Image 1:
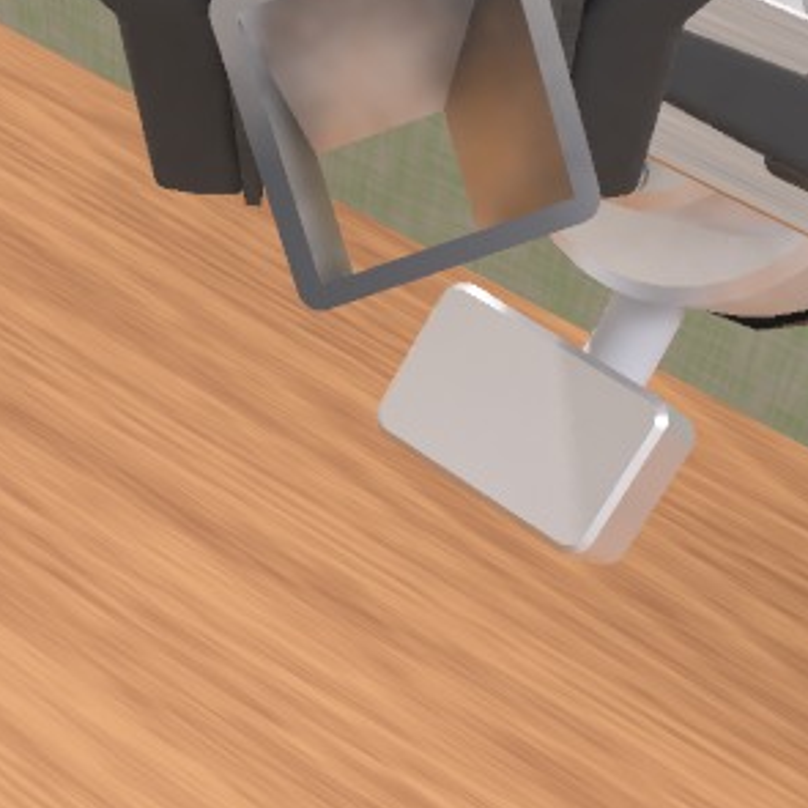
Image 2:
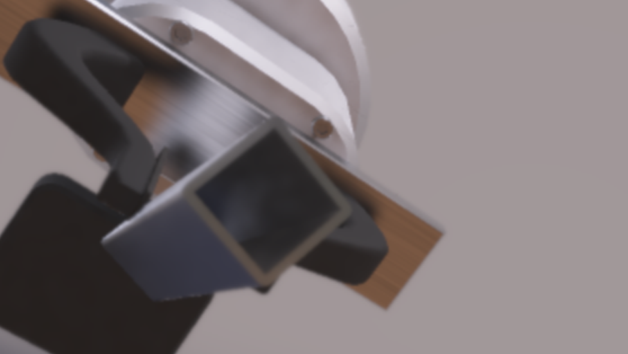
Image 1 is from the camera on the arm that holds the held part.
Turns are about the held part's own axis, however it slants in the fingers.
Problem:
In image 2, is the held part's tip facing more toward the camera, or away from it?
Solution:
Toward
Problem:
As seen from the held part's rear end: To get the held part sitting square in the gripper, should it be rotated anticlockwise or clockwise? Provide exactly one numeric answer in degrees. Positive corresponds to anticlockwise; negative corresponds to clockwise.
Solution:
-19
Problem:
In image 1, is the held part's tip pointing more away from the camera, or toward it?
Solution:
Away
